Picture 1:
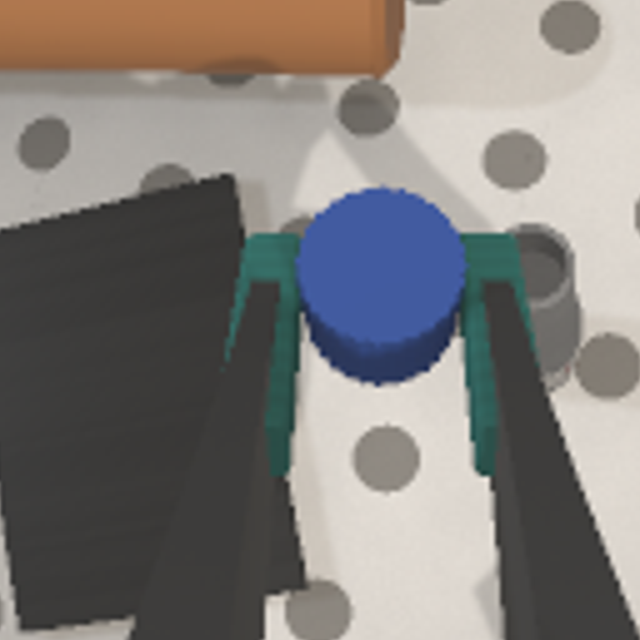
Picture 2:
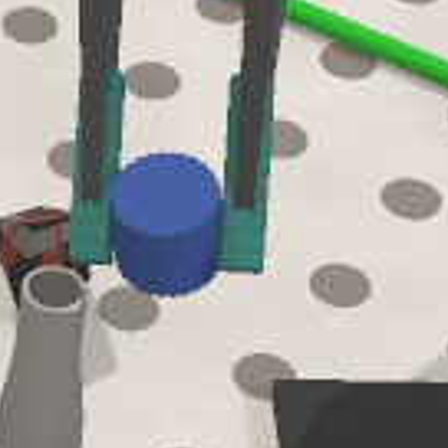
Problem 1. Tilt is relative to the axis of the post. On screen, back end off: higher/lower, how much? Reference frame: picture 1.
Higher, 7°

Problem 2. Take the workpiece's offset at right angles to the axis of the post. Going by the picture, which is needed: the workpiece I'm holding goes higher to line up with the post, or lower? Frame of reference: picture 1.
higher

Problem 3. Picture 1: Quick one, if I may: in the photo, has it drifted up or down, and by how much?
Down, 6.1 mm

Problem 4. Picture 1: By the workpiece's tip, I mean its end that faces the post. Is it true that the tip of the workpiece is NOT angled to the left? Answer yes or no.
no

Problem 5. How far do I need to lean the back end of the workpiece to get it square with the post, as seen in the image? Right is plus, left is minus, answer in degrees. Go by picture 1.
-8°

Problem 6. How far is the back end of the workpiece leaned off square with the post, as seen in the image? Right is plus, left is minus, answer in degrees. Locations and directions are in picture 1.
8°

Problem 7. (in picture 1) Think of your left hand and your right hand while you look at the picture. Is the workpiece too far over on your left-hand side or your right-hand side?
It's too far over on the left-hand side.

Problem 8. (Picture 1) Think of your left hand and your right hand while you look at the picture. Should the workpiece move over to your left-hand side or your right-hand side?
It should move over to the right-hand side.
